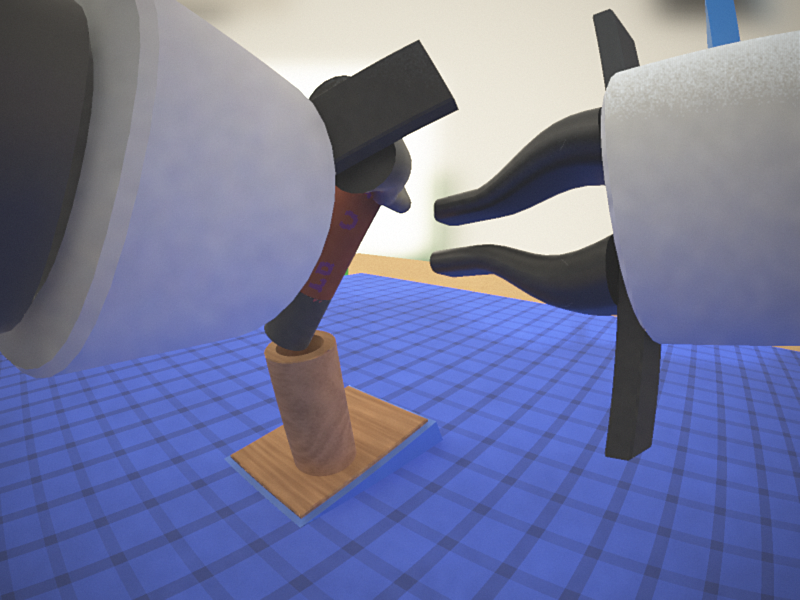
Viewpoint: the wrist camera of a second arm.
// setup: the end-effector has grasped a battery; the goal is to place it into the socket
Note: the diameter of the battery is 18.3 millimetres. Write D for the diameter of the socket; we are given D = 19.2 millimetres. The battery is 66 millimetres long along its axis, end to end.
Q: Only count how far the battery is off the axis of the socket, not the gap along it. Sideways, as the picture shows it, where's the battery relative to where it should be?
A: Too far left
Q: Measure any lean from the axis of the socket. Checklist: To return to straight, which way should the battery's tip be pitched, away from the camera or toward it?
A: The tip should be pitched 13° toward the camera.
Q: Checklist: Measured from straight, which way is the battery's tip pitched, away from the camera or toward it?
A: The tip is pitched 13° away from the camera.
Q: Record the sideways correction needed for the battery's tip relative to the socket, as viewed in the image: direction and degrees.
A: Right, 32°
